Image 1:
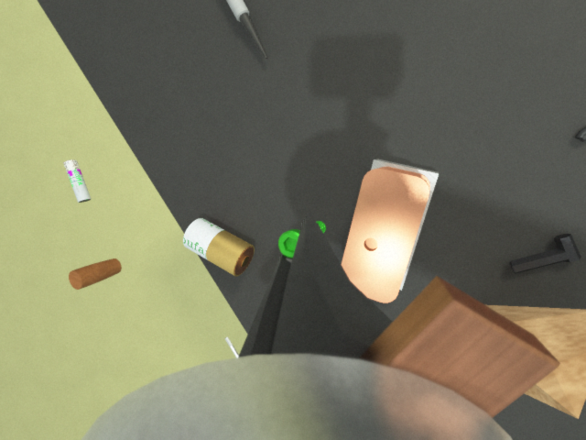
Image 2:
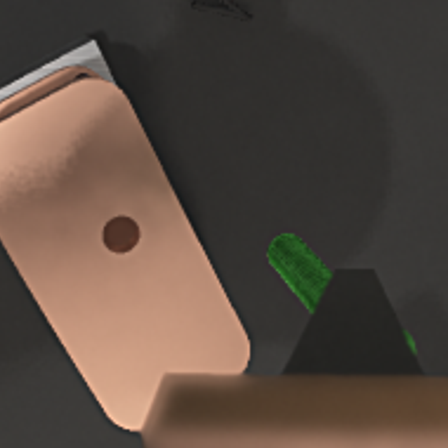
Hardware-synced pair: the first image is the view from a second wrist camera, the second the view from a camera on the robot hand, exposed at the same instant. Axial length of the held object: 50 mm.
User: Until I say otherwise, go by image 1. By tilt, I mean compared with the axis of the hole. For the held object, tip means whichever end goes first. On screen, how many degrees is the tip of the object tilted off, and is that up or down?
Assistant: 3°, down

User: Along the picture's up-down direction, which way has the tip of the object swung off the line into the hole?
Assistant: Downward

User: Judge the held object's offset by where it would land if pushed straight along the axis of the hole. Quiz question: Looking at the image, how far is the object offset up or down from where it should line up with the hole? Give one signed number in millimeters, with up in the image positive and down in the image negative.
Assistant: +15.6 mm

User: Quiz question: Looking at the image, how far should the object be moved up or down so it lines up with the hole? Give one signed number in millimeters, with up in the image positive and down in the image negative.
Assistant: -15.6 mm

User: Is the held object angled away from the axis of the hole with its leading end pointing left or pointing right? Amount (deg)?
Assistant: left, 4°

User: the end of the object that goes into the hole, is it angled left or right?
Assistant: left

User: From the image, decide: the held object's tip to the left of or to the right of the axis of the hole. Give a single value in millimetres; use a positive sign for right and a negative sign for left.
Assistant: -25.0

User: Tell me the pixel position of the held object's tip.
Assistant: (319, 227)

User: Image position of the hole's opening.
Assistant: (370, 244)

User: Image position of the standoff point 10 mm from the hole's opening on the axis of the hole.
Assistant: (367, 248)

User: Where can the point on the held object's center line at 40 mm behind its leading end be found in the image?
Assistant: (297, 240)

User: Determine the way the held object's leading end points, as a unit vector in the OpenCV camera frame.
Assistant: [0.33, -0.13, 0.93]

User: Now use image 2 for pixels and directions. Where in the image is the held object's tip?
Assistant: (284, 250)

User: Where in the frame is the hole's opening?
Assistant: (121, 234)

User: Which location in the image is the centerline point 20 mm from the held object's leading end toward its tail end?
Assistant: (318, 288)

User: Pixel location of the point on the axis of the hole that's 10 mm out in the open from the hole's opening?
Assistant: (128, 246)

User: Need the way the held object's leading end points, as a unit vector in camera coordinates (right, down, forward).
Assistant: [-0.36, -0.39, 0.85]

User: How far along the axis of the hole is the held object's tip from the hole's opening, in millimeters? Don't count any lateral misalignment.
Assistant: 30.4 mm

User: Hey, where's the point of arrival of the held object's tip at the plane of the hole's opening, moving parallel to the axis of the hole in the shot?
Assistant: (242, 214)

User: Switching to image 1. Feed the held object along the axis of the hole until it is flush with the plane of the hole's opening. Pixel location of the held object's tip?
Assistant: (334, 218)

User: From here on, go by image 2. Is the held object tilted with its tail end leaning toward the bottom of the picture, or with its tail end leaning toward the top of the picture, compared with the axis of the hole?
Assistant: down

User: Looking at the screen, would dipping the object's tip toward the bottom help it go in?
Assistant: Yes
